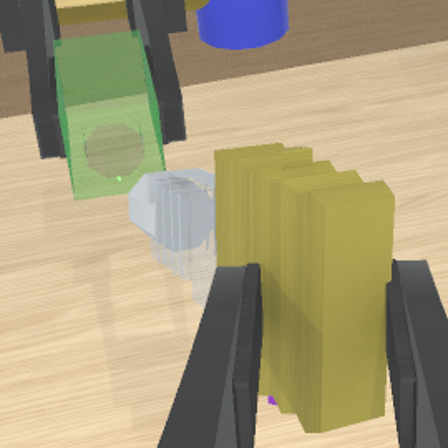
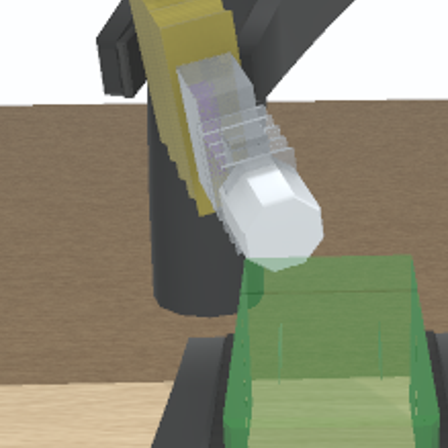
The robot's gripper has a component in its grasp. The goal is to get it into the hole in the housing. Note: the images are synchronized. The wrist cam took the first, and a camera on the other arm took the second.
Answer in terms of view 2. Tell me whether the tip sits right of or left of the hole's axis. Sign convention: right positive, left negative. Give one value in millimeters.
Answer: -6

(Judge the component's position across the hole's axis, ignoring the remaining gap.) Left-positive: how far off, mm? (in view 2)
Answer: 6 mm

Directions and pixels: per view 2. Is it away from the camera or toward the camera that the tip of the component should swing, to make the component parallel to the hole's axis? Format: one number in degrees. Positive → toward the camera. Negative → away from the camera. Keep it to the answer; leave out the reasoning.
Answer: 12

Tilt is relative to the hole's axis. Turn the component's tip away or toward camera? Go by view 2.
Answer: toward

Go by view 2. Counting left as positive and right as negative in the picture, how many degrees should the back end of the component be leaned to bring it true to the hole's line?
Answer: -20°

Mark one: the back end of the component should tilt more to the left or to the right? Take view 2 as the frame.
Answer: right

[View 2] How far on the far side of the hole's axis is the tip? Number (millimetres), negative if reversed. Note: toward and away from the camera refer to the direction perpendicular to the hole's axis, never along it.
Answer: -2

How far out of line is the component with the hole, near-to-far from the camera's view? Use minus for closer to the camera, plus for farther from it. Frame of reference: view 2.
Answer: -2 mm

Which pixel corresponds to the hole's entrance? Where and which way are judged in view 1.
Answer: (115, 152)

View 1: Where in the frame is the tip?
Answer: (156, 202)

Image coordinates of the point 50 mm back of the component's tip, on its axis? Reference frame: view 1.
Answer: (288, 278)

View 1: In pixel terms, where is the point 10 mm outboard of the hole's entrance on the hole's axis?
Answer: (118, 174)

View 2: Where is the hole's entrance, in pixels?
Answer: (329, 331)

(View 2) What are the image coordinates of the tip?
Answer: (284, 235)

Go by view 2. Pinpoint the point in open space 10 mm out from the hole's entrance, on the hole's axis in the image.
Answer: (329, 300)

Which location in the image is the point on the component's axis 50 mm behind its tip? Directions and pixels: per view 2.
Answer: (195, 86)

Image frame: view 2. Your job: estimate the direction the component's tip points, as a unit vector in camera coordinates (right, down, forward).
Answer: [0.32, 0.61, -0.73]

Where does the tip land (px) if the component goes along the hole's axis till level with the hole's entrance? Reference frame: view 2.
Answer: (279, 313)

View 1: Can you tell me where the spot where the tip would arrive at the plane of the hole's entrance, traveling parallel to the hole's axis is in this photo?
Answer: (143, 137)
